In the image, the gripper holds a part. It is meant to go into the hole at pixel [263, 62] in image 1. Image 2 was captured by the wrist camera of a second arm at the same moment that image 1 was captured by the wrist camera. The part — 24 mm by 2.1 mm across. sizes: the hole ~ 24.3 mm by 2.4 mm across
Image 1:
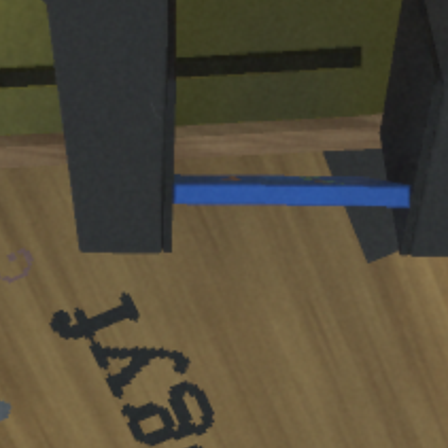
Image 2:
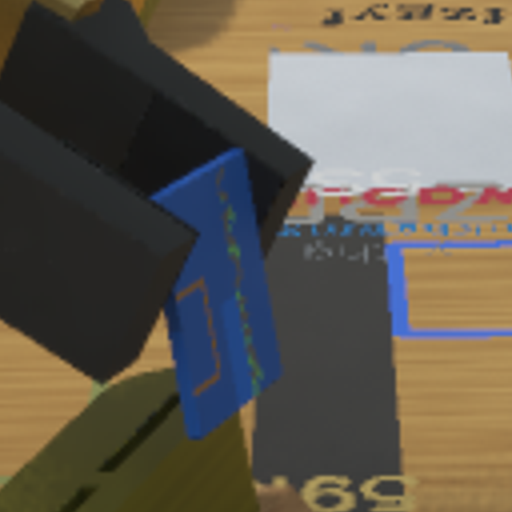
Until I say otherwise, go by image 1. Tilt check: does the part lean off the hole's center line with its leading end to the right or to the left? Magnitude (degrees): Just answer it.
4 deg left
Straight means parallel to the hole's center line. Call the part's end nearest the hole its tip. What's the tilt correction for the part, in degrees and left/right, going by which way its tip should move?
4° right
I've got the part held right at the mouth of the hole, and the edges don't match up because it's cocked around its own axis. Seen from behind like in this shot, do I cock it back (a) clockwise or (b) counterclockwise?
b
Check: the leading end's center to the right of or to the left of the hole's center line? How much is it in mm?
0.5 mm right
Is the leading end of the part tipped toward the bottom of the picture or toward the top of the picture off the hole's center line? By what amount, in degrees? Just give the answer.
0 deg
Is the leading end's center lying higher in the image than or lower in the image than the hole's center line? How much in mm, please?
14.9 mm lower
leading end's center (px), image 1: (265, 183)
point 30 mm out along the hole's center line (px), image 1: (267, 49)
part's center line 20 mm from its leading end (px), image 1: (280, 190)
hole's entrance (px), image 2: (143, 431)
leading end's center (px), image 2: (237, 406)
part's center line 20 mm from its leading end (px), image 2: (210, 263)
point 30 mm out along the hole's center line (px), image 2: (96, 224)
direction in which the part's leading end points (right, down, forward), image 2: [0.15, 0.93, 0.34]
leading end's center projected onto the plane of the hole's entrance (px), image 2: (242, 430)
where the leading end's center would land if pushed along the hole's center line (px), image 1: (265, 182)
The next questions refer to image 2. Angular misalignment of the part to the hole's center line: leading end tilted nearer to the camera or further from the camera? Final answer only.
nearer
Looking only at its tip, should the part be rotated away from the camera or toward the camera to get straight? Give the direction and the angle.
Away from the camera, 4°
